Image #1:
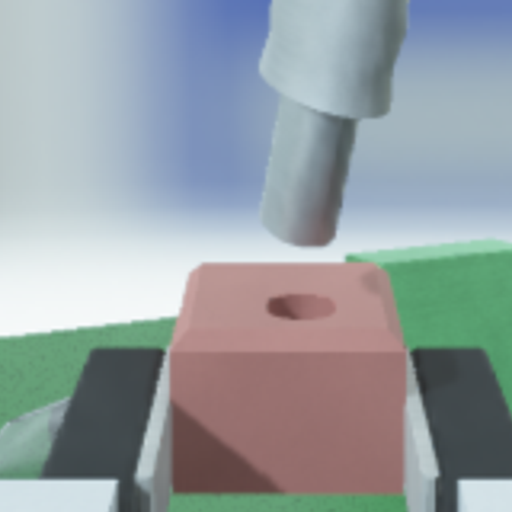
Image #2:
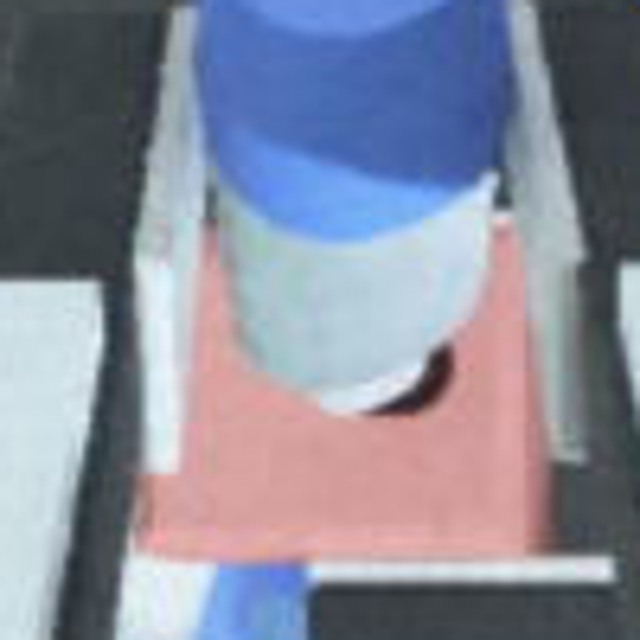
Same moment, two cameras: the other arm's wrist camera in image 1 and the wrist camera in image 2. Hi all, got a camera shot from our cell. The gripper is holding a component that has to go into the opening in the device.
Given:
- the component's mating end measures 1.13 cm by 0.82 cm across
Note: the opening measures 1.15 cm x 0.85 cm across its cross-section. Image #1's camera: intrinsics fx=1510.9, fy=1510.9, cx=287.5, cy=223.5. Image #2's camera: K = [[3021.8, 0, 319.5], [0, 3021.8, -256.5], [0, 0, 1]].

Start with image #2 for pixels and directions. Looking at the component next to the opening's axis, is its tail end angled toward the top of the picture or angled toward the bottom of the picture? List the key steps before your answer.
Tip at (362, 359)
50 mm back along its center line: (356, 153)
If it were straight, that would be at (228, 277)
The difference has a component of 122.8 px toward the top of the picture
At about 14.57 px/mm, that's 122.8 / 14.57 = 8.4 mm
Its tail end leans asin(8.4 / 50) = 10° that way, so its tip points toward the bottom of the picture
Final answer: Up
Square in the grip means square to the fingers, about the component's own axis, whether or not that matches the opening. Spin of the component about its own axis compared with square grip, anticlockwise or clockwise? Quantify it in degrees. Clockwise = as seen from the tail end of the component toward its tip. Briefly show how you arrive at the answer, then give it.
Across its tip, its midline runs from (305, 387) to (418, 331)
Square in the fingers, that would run from (299, 361) to (425, 357)
So it's rolled about 25° anticlockwise
Final answer: Anticlockwise, 25 degrees
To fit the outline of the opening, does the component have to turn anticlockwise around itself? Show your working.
Across its tip, its midline runs from (305, 387) to (418, 331)
Matched to the opening, that would run from (299, 358) to (425, 360)
So it's rolled about 28° anticlockwise
Final answer: No
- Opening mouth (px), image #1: (301, 305)
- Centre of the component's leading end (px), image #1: (296, 229)
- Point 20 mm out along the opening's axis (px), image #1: (301, 149)
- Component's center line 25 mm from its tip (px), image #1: (332, 39)
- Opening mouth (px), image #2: (387, 364)
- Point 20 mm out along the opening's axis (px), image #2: (344, 337)
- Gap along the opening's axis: 9.8 mm
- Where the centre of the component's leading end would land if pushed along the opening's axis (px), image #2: (382, 372)
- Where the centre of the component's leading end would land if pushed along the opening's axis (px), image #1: (296, 304)
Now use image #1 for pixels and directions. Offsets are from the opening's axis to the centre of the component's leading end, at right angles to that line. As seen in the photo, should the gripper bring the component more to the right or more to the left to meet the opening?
It should bring it more to the right.
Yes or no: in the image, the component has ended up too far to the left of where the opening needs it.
Yes
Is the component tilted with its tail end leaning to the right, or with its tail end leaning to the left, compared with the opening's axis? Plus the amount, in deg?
Right, 10 degrees
